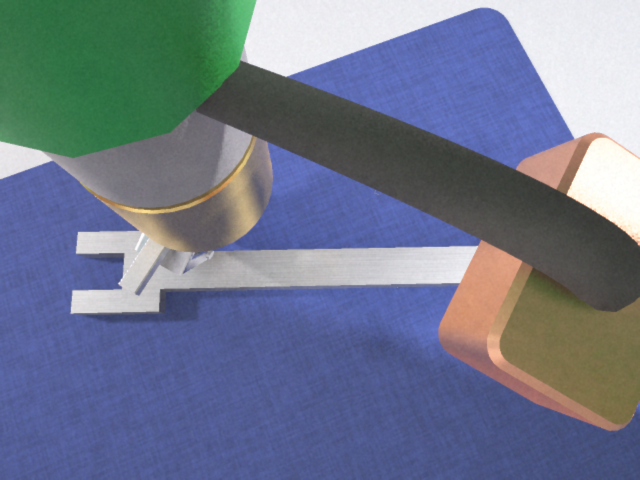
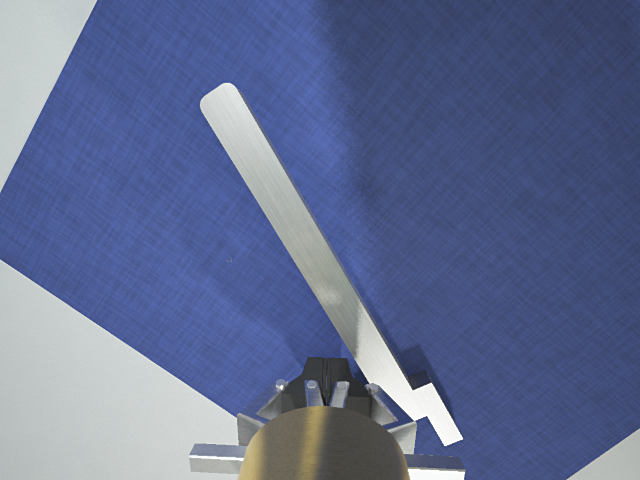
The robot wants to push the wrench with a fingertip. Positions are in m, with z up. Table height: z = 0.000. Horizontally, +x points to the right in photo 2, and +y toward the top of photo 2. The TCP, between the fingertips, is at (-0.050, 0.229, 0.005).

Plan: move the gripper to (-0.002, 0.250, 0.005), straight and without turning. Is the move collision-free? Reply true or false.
false

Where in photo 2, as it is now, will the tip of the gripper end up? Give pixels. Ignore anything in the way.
(415, 341)

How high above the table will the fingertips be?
0.005 m
